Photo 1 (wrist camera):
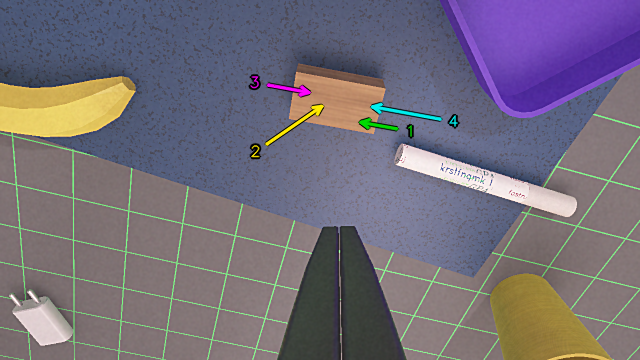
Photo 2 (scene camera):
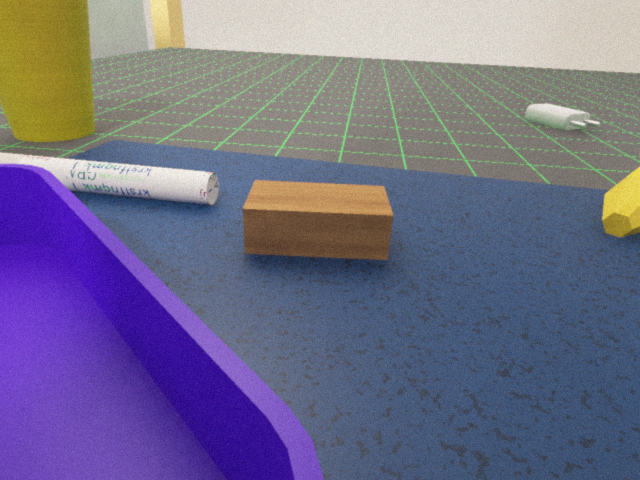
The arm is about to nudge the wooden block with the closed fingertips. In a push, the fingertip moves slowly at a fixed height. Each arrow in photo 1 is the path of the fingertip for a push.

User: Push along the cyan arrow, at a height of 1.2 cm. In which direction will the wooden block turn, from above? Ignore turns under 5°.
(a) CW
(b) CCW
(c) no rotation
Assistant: c
